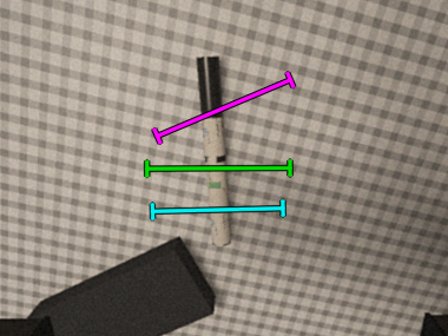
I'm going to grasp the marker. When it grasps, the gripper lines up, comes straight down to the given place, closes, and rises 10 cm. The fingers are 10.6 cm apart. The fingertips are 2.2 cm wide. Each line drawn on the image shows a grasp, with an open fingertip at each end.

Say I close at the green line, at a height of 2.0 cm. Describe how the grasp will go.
The fingers miss it, and close on air.
